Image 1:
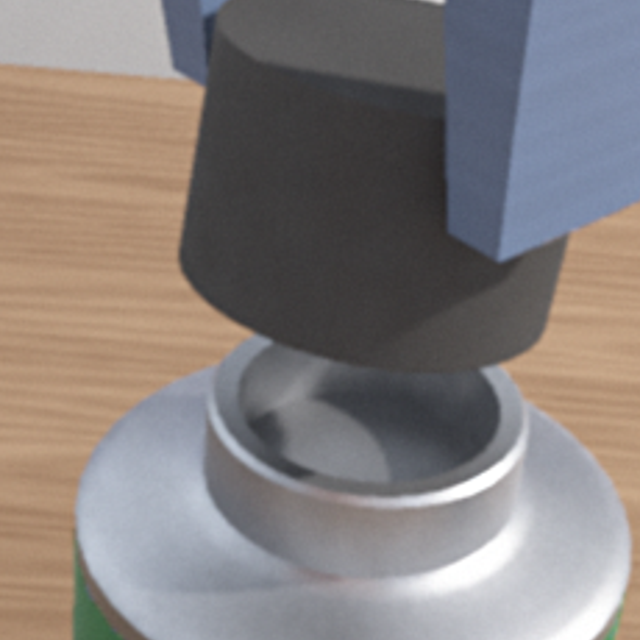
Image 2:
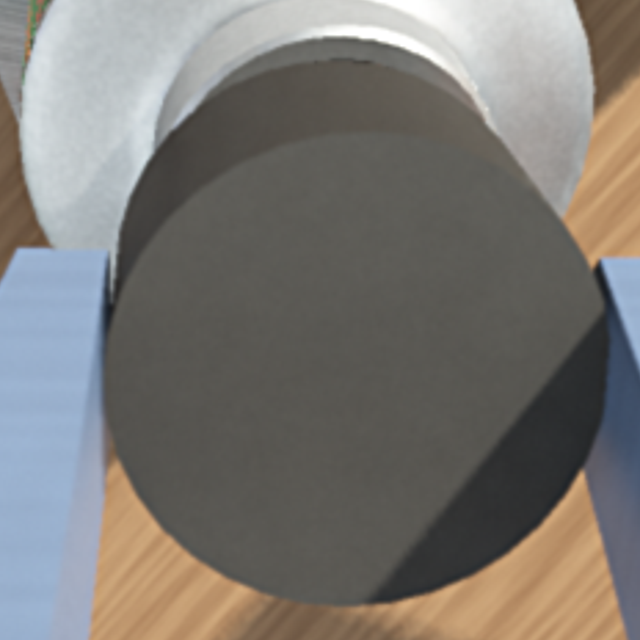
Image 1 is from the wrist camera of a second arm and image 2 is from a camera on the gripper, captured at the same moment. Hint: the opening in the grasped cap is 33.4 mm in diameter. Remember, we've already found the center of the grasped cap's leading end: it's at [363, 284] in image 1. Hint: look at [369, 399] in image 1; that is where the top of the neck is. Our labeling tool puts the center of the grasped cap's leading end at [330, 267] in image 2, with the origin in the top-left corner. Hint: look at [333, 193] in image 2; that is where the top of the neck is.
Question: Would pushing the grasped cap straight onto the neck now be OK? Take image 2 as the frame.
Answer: No. Tilt the grasped cap's back end 10° away from the viewer, pivoting on its leading end. Move the grasped cap 2.2 mm to the right. Then slide it straight on.
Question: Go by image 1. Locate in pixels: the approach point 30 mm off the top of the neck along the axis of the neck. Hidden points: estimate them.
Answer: [401, 133]
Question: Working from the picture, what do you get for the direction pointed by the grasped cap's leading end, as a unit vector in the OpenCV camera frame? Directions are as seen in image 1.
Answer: [-0.20, 0.89, 0.42]
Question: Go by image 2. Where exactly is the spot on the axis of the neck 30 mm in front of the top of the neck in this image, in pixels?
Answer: [388, 367]
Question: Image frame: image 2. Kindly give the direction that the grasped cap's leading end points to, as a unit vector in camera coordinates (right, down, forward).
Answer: [-0.10, -0.26, 0.96]
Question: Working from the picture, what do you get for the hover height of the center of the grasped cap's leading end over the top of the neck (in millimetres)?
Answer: 12.8 mm
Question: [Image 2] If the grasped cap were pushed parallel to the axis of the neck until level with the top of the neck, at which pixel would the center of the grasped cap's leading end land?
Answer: [311, 201]
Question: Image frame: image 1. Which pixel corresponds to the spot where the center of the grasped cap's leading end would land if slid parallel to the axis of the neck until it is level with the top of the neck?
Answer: [351, 391]
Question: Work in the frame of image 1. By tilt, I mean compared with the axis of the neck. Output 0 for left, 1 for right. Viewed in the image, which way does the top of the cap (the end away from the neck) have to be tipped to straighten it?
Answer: 0
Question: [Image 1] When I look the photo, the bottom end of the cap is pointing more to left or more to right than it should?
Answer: left
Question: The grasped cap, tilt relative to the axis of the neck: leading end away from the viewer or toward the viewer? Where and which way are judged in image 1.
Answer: toward
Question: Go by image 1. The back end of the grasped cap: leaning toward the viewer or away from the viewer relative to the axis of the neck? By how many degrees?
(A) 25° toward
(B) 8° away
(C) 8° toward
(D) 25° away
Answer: B
